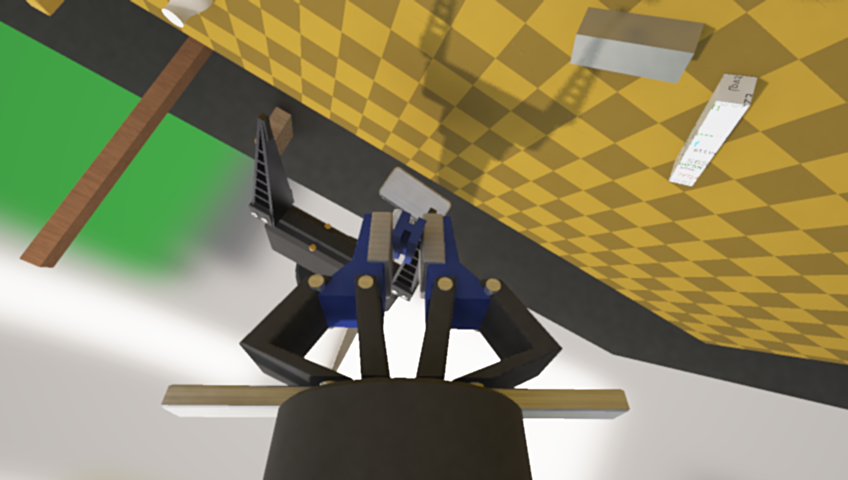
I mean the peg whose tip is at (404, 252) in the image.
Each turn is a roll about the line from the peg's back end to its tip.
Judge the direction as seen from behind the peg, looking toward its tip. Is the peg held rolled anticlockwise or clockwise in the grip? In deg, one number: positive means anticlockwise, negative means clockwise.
-22
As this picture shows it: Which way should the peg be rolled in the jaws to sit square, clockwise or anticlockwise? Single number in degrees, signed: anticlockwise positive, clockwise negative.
22
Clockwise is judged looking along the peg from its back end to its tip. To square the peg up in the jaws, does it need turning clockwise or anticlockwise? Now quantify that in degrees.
22° anticlockwise
